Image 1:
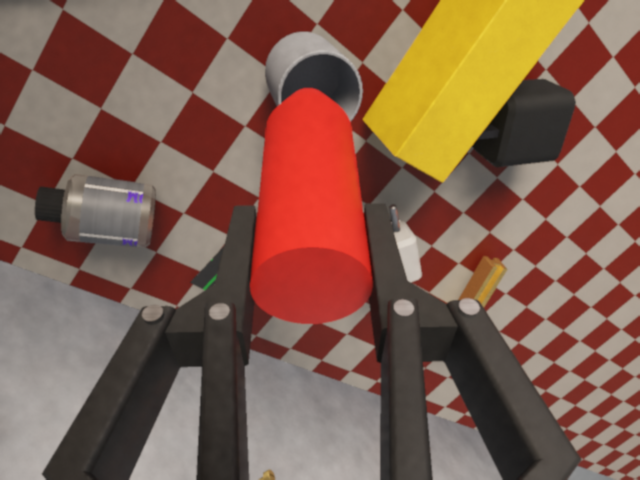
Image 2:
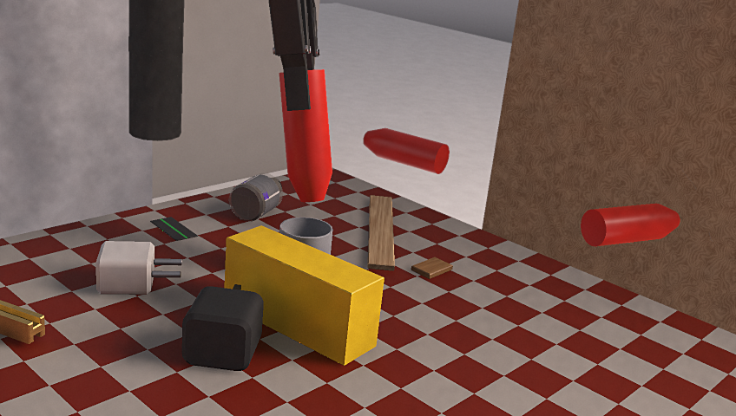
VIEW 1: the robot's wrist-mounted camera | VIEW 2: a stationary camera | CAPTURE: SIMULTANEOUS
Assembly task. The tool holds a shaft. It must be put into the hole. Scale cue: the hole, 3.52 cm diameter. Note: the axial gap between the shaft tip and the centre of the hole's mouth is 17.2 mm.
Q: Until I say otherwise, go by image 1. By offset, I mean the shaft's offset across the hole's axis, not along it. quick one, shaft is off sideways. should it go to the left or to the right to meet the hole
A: to the right
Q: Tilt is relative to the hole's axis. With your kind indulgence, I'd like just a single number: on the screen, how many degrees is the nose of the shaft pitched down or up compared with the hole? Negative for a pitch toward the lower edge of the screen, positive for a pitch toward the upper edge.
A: +11°
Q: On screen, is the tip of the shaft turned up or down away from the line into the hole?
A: up
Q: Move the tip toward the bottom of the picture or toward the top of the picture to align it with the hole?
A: Down
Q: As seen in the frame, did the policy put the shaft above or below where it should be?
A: Above
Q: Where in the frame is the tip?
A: (308, 107)
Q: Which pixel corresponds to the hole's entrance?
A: (320, 96)
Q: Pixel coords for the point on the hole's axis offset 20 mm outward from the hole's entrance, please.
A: (332, 112)
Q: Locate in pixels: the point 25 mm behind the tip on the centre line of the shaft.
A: (309, 143)
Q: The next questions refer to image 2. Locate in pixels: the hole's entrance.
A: (306, 227)
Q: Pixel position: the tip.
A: (312, 200)
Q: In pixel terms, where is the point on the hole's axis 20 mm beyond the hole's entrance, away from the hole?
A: (308, 201)
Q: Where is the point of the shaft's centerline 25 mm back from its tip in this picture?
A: (309, 165)
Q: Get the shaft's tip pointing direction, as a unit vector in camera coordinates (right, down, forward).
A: [0.07, 0.99, 0.14]
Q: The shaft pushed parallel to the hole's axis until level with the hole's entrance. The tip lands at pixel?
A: (310, 222)
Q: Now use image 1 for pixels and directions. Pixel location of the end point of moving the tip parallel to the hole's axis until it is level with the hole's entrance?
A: (299, 94)
